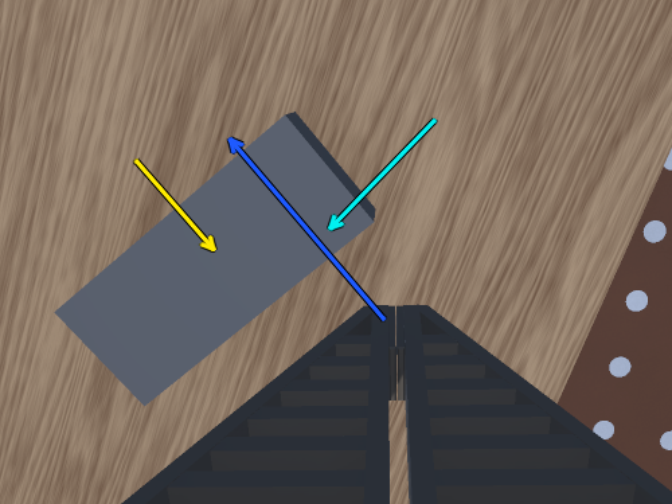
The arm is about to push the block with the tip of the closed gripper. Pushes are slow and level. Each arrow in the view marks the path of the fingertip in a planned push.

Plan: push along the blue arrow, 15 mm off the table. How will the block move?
It slides, and turns counterclockwise by about 50° (seen from above).
